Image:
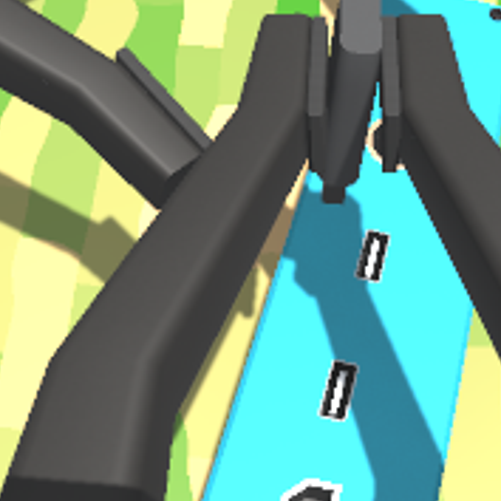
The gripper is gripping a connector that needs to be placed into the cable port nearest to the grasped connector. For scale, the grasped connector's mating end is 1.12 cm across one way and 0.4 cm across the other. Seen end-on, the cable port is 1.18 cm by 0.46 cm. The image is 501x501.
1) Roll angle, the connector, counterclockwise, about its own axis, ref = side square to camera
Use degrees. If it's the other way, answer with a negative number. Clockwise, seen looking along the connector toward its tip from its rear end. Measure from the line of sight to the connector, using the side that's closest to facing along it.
6.6

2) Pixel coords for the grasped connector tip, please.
(333, 180)

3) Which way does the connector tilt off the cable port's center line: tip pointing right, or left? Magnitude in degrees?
left, 0.3 deg

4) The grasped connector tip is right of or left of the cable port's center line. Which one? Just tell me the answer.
left

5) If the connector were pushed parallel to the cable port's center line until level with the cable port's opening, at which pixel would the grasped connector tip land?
(321, 252)

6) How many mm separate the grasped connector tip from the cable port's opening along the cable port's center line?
25.5 mm

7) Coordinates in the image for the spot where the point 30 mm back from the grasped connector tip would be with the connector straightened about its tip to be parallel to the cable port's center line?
(351, 69)

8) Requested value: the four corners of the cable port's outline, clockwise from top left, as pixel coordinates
(368, 230), (389, 235), (378, 281), (356, 276)

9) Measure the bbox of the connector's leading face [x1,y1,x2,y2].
[321, 155, 344, 205]

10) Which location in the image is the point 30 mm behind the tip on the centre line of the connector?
(353, 65)

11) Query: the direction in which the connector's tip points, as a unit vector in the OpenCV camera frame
[-0.11, 0.69, 0.71]

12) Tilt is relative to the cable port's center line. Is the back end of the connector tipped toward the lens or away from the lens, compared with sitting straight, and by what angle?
Away from the lens, 2.0°

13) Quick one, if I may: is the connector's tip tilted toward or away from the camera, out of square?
Toward

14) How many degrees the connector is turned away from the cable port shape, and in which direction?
11.8° counterclockwise

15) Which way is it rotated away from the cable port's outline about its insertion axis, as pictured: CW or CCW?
CCW

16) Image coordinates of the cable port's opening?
(373, 255)
